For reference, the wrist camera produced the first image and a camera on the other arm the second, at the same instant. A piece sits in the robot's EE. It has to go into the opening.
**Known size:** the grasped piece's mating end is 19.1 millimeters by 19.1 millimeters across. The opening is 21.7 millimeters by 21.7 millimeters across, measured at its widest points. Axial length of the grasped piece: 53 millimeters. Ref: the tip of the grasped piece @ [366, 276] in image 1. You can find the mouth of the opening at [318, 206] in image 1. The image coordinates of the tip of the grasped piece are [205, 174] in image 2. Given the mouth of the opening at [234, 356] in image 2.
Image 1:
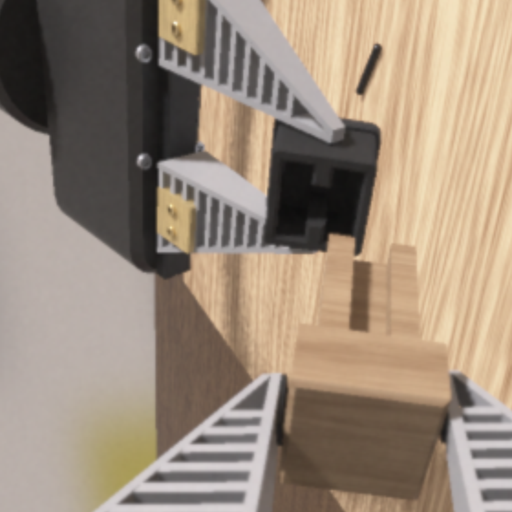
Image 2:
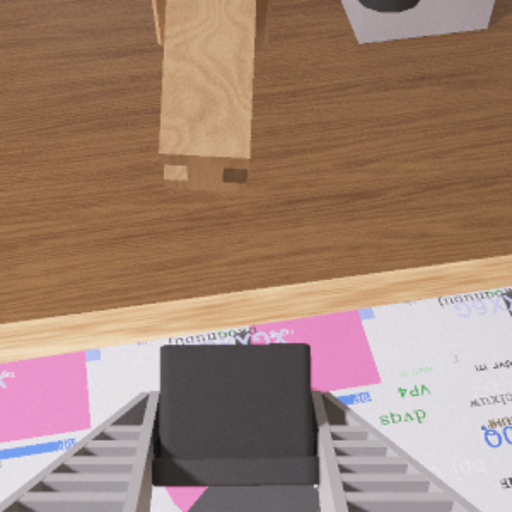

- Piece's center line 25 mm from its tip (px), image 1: [363, 346]
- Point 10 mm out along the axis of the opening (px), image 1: [316, 223]
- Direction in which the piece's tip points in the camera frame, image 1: [0.06, -0.68, 0.73]
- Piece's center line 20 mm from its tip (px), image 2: [208, 87]
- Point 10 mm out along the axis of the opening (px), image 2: [233, 307]
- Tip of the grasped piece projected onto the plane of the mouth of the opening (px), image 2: [207, 365]
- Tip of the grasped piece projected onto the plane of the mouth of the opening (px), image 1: [365, 193]
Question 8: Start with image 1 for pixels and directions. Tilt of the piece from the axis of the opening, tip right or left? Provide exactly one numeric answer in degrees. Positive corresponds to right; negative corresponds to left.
1
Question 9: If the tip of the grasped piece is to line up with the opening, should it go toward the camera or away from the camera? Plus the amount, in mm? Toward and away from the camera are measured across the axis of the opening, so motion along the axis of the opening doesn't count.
4 mm away
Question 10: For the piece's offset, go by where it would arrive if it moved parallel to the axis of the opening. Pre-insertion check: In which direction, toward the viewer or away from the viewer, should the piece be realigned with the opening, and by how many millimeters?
Away from the viewer, 4 mm
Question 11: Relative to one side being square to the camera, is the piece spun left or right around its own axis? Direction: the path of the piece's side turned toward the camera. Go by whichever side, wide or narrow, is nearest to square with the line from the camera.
Right
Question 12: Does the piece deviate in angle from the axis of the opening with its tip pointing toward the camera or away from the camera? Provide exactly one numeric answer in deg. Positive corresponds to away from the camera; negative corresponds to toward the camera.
-3
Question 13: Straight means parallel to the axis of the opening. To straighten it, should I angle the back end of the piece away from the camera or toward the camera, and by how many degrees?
Toward the camera, 3 degrees
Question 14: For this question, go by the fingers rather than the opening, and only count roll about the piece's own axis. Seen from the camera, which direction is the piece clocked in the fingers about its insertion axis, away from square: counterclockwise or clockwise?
clockwise
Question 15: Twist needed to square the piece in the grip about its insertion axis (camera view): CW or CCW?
CCW
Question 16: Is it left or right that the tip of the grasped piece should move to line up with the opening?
Left
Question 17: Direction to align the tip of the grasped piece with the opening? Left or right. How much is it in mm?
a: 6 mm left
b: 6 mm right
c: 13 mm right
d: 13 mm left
d
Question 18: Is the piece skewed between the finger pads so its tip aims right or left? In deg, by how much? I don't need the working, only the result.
2° right
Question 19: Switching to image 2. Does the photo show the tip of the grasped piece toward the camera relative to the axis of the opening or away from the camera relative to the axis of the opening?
Away
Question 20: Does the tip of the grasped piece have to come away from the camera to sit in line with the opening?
No
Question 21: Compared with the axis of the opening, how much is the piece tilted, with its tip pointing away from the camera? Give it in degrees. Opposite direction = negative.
1
